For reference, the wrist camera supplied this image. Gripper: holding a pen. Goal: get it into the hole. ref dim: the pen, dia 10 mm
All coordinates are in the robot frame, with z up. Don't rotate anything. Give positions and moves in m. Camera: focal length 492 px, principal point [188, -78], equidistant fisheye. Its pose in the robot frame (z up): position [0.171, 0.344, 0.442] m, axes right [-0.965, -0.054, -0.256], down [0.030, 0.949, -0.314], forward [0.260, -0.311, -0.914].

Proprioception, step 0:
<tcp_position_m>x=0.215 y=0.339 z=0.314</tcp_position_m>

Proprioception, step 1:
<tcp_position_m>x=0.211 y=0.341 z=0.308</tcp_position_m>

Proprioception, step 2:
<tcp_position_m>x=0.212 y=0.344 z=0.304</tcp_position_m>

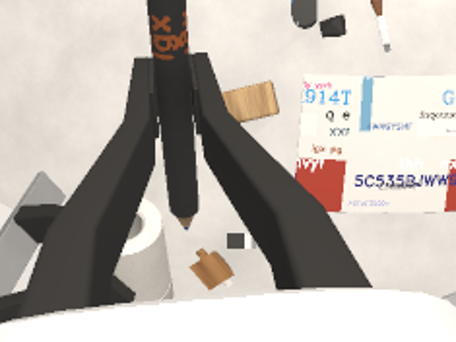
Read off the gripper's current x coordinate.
0.212

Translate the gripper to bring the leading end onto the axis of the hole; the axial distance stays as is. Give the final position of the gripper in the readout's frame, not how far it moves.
x=0.238 y=0.342 z=0.303
